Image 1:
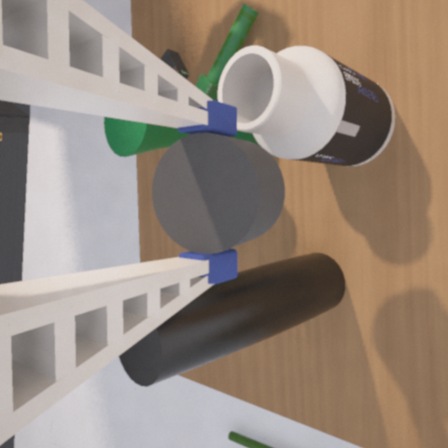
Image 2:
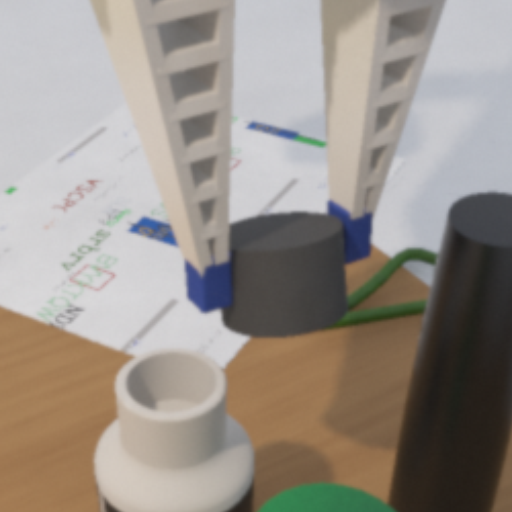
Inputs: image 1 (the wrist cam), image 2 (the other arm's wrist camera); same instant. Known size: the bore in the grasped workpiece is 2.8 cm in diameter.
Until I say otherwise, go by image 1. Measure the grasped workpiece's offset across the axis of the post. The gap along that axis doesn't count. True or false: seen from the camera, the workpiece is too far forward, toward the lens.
True
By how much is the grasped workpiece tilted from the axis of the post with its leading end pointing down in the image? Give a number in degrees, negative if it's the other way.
1
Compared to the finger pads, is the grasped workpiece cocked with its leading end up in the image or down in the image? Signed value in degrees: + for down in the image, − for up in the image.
-2
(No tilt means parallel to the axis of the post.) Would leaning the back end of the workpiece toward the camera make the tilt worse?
Yes
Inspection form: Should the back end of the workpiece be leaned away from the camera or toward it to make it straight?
The back end should be leaned 18° away from the camera.
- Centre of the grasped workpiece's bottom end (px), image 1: [237, 191]
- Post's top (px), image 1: [246, 88]
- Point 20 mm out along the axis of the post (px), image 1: [200, 73]
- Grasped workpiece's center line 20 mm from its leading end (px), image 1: [206, 193]
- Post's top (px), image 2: [171, 381]
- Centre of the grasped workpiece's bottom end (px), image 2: [284, 314]
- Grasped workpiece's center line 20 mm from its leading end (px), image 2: [277, 237]
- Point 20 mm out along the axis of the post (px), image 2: [168, 316]
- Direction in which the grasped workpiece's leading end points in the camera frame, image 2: [0.14, 0.89, 0.43]
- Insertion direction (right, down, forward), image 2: [0.03, 0.73, 0.68]
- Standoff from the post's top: 6.6 mm
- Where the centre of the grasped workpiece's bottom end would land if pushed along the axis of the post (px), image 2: [283, 334]
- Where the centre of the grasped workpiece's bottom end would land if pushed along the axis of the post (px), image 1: [250, 191]
